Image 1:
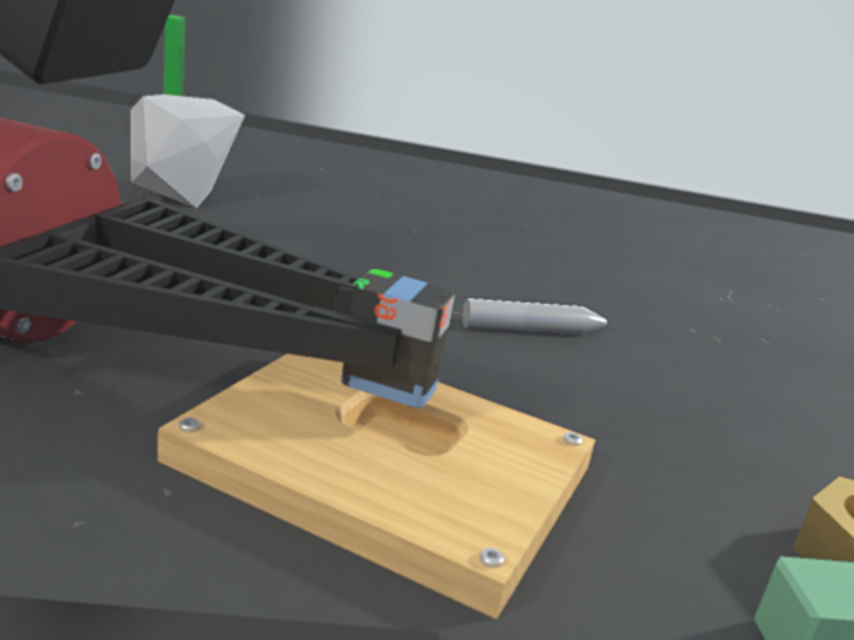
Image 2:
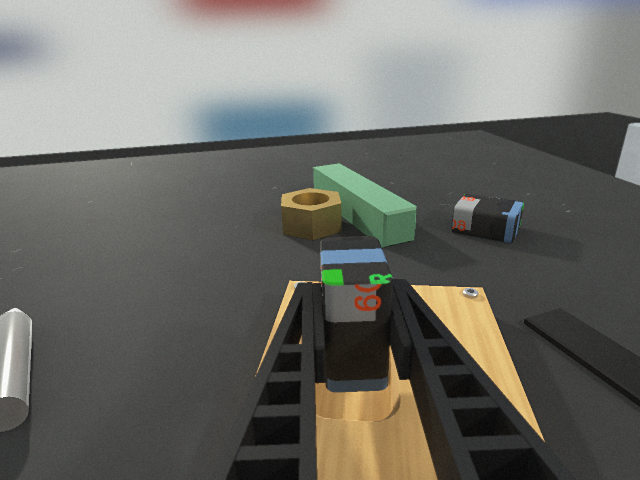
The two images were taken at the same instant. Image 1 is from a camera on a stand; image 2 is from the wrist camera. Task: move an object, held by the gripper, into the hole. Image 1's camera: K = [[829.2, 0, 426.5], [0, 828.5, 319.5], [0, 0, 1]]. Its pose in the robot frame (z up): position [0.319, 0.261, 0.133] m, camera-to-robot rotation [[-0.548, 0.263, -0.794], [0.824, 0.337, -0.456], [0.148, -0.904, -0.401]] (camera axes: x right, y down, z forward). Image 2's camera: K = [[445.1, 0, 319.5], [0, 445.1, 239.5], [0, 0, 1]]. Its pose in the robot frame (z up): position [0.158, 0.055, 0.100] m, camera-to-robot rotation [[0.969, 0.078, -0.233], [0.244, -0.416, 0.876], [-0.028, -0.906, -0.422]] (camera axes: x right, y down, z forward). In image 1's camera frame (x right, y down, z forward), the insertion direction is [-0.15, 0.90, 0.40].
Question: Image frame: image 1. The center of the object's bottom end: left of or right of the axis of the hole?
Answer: Left
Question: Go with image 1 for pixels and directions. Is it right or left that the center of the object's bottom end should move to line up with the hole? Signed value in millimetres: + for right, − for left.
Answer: +5.4
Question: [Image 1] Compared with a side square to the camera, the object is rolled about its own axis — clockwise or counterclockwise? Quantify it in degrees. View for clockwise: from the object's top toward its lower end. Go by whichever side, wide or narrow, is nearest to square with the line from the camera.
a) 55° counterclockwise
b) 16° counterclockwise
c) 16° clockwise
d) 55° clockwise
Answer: c
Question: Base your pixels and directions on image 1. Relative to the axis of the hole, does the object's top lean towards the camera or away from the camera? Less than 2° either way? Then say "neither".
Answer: neither
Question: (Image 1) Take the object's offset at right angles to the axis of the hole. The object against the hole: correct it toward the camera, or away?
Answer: toward the camera
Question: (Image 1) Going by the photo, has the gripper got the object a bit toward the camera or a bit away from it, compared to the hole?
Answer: A bit away from the camera, 2.0 mm.
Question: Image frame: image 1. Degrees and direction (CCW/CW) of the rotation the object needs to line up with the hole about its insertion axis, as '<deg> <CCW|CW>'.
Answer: 8 CW
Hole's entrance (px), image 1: (402, 419)
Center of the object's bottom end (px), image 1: (388, 385)
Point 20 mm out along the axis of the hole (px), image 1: (412, 358)
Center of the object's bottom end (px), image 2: (353, 359)
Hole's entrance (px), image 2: (352, 371)
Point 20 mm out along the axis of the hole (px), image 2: (353, 314)
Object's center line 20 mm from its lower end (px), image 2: (353, 295)
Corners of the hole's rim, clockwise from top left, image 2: (320, 335), (390, 338), (393, 417), (306, 411)
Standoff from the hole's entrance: 9.3 mm
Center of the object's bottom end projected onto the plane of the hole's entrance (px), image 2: (352, 385)
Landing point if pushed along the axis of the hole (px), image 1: (384, 413)
